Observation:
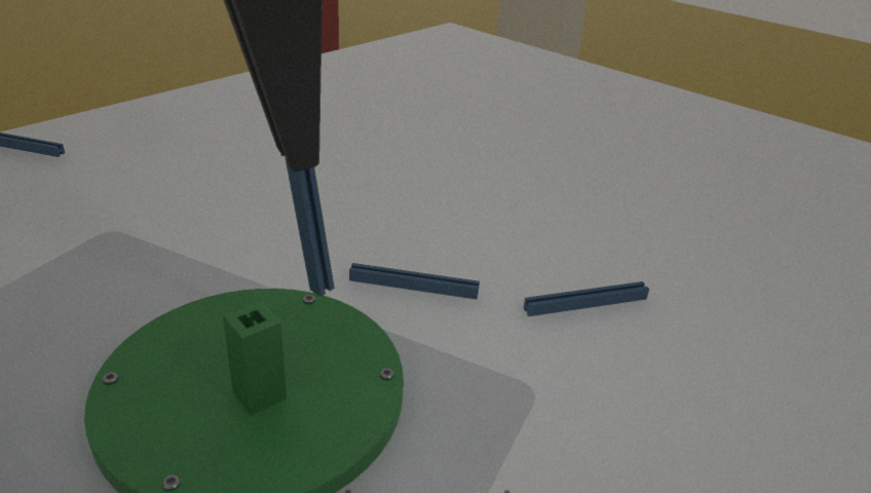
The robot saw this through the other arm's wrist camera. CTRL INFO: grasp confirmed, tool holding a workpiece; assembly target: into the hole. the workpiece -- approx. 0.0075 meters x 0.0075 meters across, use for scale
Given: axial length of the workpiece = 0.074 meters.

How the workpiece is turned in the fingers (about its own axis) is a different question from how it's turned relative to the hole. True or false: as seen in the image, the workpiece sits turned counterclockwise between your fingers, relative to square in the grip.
True
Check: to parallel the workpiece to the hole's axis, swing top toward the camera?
Yes
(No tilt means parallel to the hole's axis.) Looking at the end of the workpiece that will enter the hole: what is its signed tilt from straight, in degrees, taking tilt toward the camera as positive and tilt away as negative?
1.6°
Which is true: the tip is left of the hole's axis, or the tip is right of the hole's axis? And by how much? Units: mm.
Right, 30 mm
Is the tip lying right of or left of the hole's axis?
Right
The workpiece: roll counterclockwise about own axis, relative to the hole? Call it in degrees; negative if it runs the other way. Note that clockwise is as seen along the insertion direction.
7.3
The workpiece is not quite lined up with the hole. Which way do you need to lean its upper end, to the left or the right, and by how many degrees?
To the right, 6.4°
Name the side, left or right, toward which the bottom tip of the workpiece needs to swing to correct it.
left
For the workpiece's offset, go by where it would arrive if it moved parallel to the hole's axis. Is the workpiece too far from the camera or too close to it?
Too far from the camera, by 13 mm.
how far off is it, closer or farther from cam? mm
farther, 13 mm
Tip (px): (322, 289)
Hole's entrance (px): (251, 318)
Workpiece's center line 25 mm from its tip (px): (313, 239)
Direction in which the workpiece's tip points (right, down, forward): [0.06, 0.85, 0.53]
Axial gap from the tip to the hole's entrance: 2 mm
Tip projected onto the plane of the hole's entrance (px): (322, 293)
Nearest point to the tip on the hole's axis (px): (251, 313)
